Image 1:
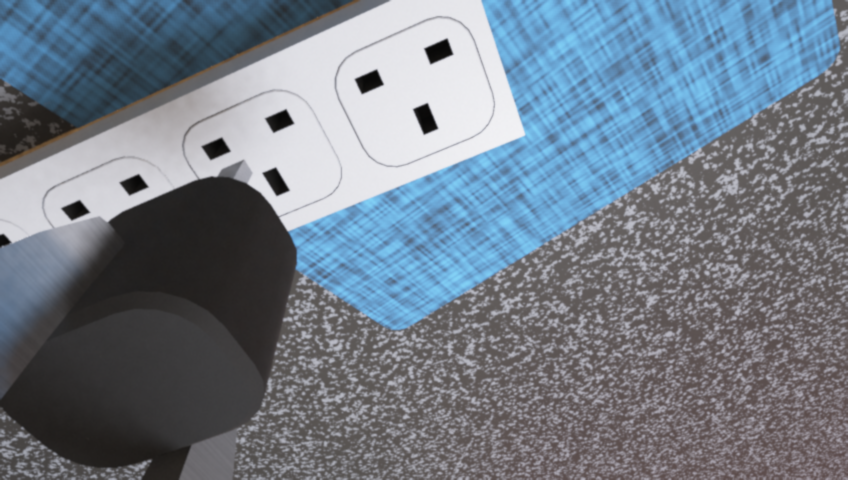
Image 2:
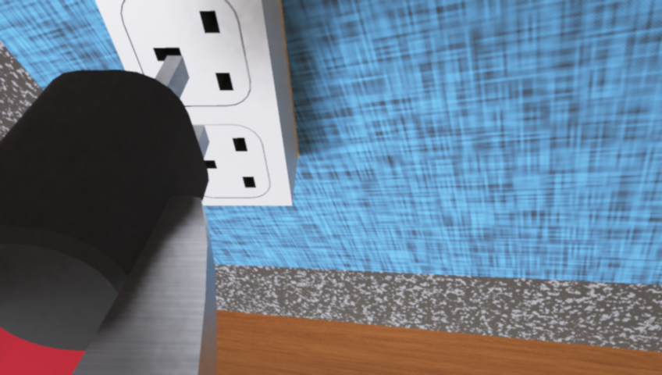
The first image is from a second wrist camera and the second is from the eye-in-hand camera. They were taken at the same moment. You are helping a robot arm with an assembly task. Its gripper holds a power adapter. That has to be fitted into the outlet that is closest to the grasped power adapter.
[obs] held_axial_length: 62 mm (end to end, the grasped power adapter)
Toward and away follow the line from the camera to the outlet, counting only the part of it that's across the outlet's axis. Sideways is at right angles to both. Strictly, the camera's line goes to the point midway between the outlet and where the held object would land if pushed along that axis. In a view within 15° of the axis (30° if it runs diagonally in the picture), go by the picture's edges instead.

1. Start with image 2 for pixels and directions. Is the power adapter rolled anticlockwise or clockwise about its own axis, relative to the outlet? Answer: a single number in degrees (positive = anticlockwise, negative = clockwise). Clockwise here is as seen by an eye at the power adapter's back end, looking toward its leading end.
0

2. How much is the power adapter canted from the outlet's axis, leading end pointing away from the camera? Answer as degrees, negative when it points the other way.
0

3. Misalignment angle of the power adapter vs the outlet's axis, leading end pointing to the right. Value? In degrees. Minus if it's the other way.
0

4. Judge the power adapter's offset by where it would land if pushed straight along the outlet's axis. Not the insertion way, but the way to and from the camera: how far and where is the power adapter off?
4 mm too close to the camera

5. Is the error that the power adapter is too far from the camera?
No

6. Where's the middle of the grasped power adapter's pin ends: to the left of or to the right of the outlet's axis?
left

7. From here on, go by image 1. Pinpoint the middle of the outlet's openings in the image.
x=264, y=161

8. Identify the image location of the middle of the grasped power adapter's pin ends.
x=220, y=217

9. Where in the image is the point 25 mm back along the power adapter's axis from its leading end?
x=191, y=270

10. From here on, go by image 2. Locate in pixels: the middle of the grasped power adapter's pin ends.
x=156, y=102

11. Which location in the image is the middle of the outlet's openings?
x=190, y=54

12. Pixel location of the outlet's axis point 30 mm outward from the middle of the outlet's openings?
x=163, y=106

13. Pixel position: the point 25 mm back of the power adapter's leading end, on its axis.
x=124, y=164

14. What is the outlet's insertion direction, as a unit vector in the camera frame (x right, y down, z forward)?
[0.03, -0.73, 0.69]

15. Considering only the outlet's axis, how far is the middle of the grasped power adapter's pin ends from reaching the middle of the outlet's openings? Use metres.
0.035 m

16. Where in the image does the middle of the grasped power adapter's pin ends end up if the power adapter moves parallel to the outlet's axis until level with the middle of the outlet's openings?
x=188, y=40

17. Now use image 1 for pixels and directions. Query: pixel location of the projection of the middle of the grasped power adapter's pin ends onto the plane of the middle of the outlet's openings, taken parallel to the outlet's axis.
x=248, y=165

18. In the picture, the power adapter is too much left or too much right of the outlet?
Too much left
